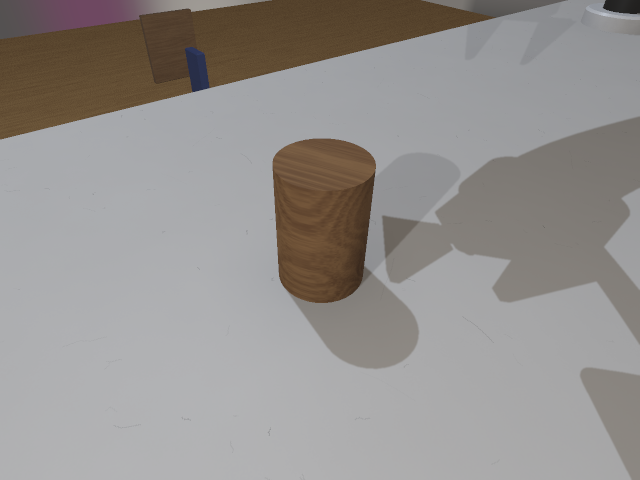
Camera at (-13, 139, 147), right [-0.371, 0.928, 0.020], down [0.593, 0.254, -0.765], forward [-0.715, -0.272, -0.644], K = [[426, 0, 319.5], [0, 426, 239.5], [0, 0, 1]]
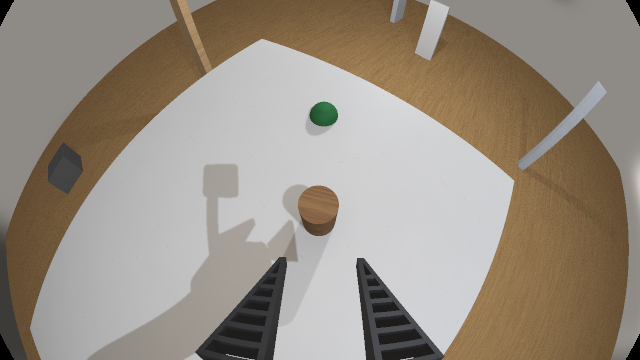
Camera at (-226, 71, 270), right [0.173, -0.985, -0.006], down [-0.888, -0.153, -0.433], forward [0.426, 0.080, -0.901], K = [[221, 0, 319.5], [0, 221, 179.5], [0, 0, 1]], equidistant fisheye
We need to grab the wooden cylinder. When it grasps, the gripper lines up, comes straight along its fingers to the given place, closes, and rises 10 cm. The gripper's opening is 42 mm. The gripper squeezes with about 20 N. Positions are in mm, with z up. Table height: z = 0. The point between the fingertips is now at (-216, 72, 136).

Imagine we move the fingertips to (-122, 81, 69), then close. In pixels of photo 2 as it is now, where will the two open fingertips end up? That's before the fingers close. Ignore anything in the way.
(308, 173) and (349, 173)

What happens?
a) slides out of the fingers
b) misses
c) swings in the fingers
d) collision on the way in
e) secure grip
b

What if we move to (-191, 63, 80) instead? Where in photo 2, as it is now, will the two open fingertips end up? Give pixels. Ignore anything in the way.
(312, 240) and (360, 240)

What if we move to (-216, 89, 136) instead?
(260, 255) and (328, 258)

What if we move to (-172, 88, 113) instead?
(284, 202) and (339, 203)

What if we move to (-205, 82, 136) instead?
(275, 240) and (343, 242)
